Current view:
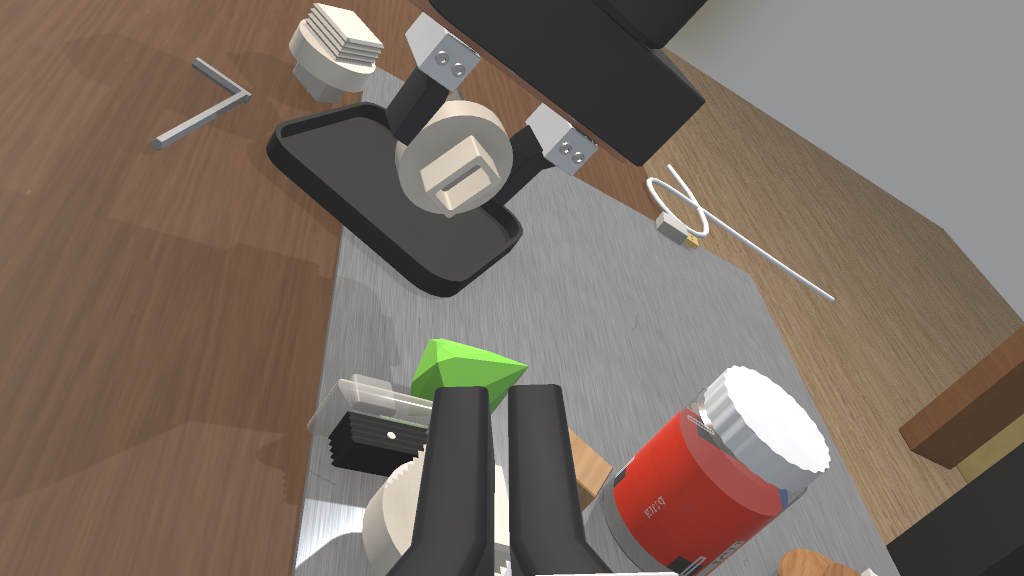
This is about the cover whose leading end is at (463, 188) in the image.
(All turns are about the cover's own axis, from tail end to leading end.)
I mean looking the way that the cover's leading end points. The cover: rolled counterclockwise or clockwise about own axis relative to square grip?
Counterclockwise
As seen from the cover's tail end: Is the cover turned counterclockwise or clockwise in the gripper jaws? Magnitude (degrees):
Counterclockwise, 14°
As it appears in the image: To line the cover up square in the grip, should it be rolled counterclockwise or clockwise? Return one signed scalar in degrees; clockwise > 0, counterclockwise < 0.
-14
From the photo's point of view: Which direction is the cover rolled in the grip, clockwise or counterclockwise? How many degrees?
Clockwise, 14°
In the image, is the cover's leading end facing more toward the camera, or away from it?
Toward
